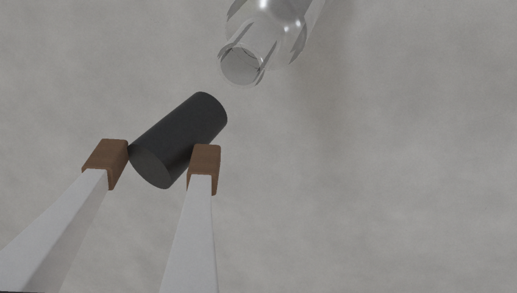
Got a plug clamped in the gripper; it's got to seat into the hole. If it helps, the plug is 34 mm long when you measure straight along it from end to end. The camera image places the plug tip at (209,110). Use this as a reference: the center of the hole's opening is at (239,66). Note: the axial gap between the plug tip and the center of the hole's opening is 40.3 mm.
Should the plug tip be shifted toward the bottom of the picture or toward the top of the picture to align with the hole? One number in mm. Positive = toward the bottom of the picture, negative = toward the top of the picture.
0

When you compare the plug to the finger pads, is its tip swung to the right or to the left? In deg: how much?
31° right

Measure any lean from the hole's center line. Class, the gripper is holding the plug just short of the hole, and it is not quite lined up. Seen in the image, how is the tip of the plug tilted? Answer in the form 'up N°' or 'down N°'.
up 9°

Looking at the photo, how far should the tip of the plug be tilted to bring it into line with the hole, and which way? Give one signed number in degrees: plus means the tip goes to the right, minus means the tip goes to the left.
-17°

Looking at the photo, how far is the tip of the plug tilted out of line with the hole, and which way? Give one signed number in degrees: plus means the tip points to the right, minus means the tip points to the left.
17°
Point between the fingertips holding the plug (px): (161,151)
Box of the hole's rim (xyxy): [220, 47, 259, 85]
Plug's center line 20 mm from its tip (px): (175,142)
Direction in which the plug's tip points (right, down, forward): [0.53, -0.61, 0.59]
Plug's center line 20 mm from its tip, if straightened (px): (189,139)
